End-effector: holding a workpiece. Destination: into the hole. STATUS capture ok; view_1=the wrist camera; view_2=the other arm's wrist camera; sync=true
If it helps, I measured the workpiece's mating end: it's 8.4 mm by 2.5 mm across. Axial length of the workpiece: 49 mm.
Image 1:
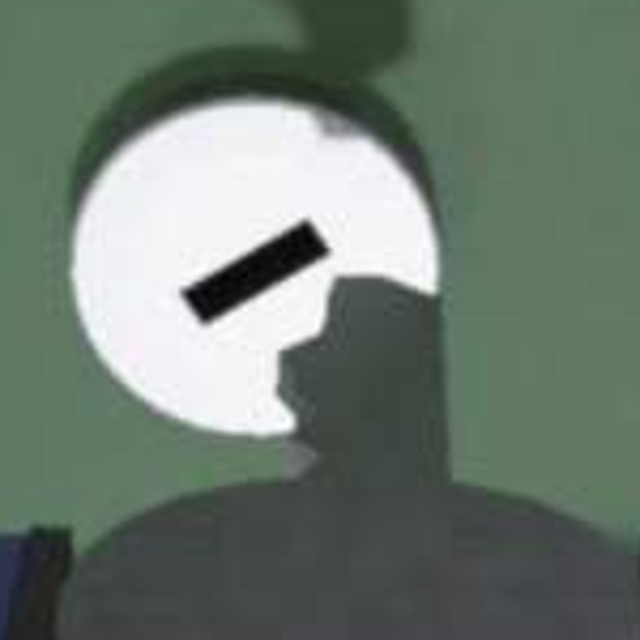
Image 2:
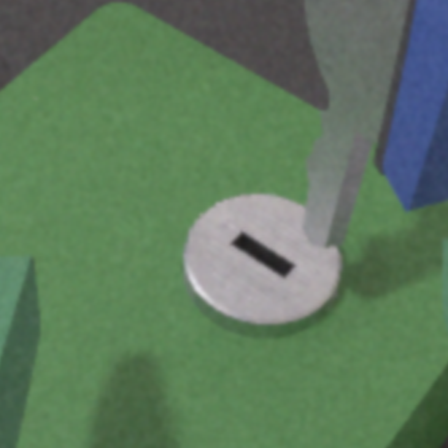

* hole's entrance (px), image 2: [262, 254]
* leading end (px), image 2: [315, 233]
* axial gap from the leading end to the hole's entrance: 10.5 mm
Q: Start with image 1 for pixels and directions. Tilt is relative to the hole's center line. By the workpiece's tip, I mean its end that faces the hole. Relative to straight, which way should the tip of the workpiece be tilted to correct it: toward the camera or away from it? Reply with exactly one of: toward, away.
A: toward
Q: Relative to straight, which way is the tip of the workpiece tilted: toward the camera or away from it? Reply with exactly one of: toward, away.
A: away
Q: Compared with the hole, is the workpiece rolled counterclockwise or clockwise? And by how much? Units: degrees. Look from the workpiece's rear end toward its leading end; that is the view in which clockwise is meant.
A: 33° clockwise
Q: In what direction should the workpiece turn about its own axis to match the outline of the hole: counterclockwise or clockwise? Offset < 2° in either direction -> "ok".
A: counterclockwise
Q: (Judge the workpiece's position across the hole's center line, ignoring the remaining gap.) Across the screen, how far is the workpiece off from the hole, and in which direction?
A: 5.6 mm to the right
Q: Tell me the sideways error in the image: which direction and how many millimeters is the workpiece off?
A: Right, 5.6 mm
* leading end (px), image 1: [358, 294]
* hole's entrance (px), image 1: [255, 272]
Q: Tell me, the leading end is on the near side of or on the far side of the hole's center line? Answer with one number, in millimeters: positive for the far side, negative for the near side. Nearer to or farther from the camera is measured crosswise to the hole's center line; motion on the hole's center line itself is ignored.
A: -3.9
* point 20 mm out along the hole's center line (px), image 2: [277, 157]
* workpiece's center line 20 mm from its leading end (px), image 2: [343, 127]
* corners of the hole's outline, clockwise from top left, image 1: [174, 291], [308, 213], [336, 253], [202, 330]
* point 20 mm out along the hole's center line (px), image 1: [240, 442]
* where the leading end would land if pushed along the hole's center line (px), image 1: [360, 212]
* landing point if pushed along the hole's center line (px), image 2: [306, 282]
